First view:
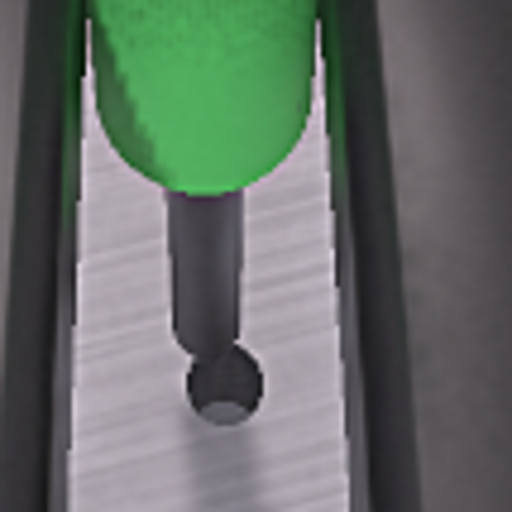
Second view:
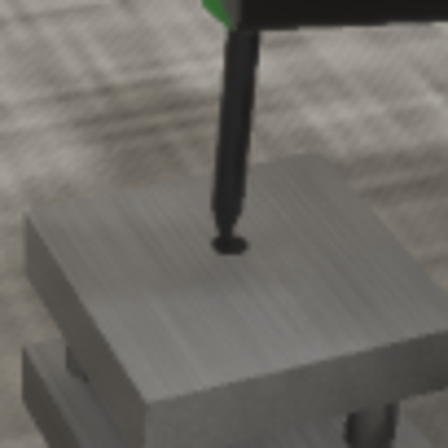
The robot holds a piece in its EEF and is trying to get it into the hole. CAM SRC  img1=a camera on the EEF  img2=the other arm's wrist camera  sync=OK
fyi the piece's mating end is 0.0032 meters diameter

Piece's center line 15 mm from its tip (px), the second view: (235, 116)
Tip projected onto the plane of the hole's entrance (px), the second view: (223, 250)
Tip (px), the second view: (223, 246)
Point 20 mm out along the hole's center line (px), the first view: (225, 195)
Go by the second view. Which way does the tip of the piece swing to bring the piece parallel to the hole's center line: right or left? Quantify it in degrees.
0°
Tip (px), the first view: (207, 361)
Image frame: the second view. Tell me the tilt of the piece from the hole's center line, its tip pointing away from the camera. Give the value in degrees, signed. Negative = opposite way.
0
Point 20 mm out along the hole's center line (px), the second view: (246, 69)
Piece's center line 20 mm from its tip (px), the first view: (204, 169)
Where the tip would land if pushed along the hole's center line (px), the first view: (207, 365)
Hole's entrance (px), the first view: (224, 383)
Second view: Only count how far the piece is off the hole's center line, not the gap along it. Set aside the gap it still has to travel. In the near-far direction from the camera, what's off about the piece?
It's too near the camera.
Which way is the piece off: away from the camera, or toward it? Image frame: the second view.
toward
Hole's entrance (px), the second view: (229, 244)
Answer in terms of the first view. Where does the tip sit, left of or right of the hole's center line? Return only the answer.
Left
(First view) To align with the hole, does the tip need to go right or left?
Right
